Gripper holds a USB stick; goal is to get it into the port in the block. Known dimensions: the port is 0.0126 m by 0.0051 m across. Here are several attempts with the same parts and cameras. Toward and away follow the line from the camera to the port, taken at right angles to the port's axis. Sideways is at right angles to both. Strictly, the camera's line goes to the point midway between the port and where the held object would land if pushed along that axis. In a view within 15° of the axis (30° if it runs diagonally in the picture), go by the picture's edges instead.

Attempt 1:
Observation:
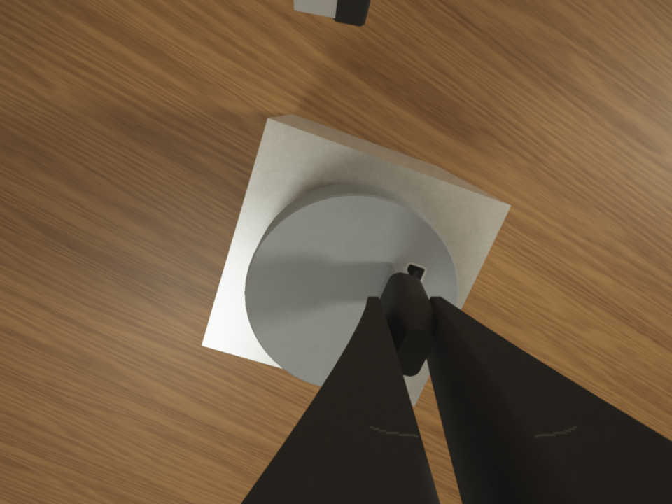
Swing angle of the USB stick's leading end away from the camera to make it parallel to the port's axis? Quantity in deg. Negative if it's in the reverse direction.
2
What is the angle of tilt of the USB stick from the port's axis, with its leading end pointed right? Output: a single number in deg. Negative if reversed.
2
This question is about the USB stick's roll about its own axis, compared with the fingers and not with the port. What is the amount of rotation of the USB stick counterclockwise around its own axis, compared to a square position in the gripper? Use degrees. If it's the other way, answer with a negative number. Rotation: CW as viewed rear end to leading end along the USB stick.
-20
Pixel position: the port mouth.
(409, 285)
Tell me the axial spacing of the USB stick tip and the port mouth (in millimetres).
0.4

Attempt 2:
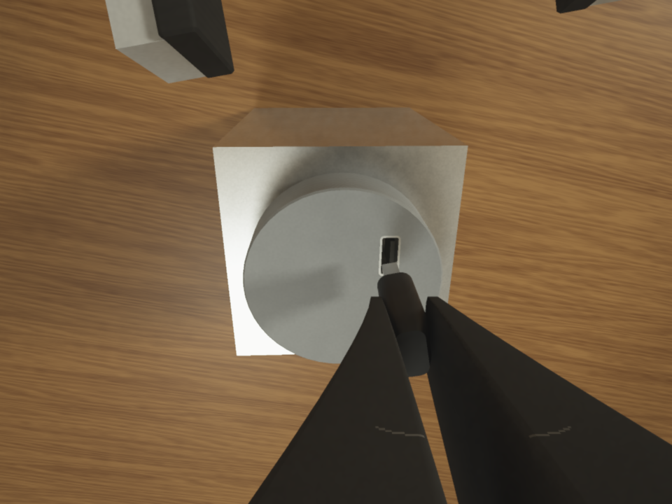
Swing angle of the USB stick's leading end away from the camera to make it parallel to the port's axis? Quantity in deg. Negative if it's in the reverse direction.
-4
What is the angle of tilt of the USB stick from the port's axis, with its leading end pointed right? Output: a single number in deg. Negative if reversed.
1
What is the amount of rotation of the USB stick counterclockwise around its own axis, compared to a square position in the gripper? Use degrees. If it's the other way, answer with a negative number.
11
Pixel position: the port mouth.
(389, 256)
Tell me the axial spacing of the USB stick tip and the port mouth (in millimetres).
10.4
